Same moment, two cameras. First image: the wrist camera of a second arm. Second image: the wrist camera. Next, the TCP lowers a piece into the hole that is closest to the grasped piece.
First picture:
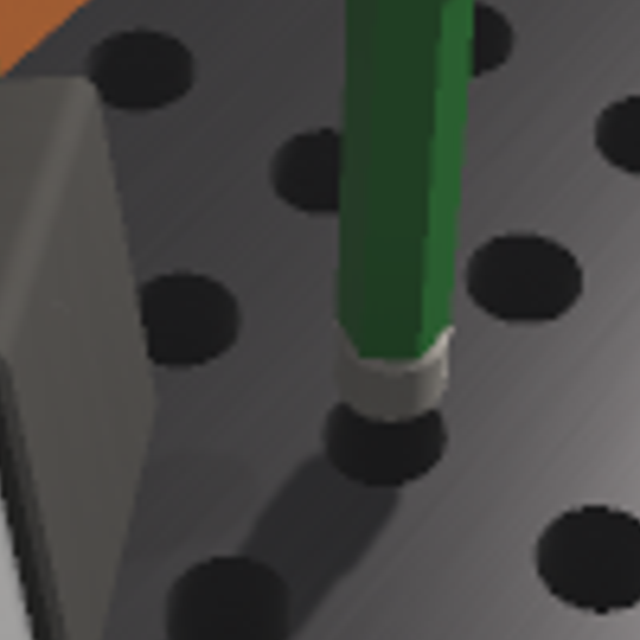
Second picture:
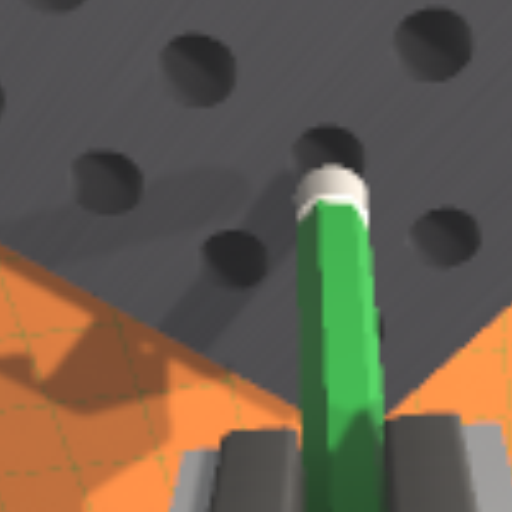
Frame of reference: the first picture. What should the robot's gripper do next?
It's lined up and straight, so slide it straight in.
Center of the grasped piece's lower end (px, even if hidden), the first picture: (389, 383)
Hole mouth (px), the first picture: (384, 435)
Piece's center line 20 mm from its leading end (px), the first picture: (397, 240)
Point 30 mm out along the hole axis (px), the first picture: (395, 225)
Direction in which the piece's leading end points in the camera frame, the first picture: [-0.09, 0.71, 0.70]
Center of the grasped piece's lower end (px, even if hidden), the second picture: (330, 192)
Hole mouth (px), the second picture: (327, 159)
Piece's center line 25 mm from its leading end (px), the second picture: (336, 298)
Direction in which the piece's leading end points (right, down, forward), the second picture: [-0.05, -0.69, 0.73]
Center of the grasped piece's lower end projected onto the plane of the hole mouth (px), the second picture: (328, 161)
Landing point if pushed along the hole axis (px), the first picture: (386, 438)
